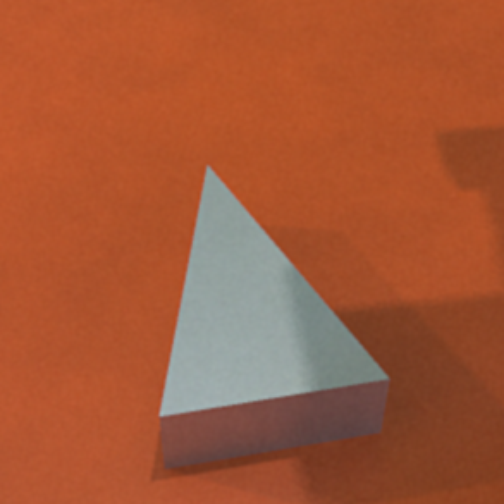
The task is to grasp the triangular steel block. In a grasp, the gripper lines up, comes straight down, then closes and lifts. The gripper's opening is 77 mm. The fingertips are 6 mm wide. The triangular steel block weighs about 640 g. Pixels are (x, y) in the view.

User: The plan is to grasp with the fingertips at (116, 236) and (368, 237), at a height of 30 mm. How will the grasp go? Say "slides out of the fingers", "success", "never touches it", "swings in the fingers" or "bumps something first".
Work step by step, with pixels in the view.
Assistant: Way in: clear.
Between the pads: nothing. They close 5 mm short of it.
Answer: never touches it
